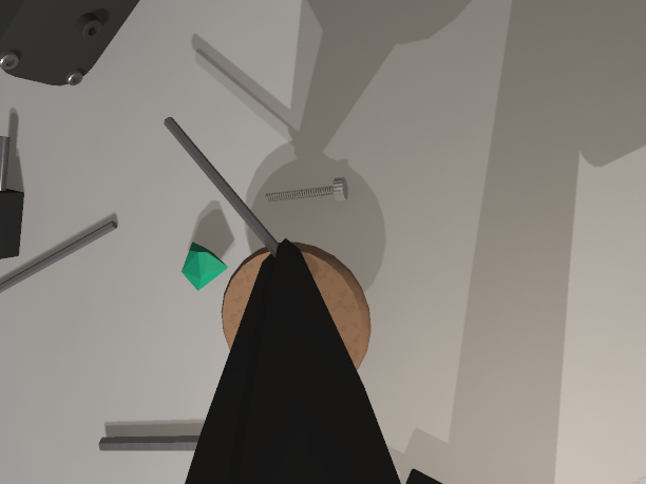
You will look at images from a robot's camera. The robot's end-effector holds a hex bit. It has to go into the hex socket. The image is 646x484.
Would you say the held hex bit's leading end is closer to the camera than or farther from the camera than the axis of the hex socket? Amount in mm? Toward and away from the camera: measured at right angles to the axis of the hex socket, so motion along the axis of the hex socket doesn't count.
2 mm farther

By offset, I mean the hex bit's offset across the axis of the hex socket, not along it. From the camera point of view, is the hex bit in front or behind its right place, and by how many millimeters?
Behind, 2 mm

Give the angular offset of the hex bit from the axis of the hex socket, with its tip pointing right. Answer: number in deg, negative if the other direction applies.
+2

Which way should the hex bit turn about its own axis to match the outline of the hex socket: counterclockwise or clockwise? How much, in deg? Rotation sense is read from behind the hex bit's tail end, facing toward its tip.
Hard to tell from this view: probably between 15° clockwise and 19° counterclockwise. A closer look or another angle would help.

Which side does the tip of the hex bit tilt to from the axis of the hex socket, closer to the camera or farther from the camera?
Farther

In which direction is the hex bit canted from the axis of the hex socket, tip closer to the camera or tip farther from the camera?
Farther

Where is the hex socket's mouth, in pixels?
(93, 31)

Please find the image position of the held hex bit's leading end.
(167, 120)

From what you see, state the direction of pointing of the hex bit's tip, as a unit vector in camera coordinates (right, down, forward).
[-0.62, -0.72, 0.30]

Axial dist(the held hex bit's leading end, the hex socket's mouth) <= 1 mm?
No

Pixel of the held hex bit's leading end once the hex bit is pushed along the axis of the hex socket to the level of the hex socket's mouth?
(92, 37)
